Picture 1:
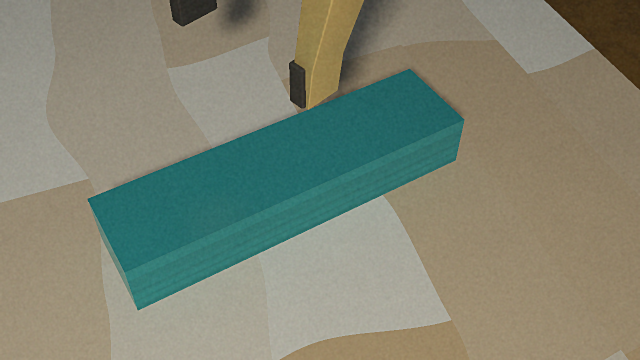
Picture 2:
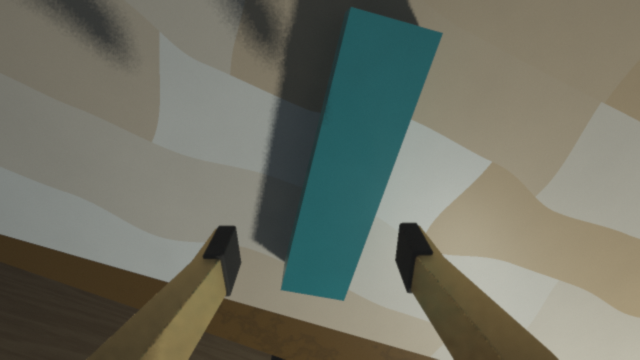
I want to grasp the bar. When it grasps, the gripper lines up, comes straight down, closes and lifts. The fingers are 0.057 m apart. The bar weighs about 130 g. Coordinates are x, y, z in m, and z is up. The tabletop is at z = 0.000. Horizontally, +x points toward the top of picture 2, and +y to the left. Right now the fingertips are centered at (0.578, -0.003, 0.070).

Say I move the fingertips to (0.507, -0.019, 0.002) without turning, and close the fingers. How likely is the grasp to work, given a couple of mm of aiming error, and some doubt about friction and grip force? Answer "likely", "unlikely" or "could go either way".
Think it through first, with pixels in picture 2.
Open fingertips: (298, 270) and (383, 269)
Their height above the table: 0.002 m
Way in: a finger hits the bar at (294, 286).
Answer: unlikely
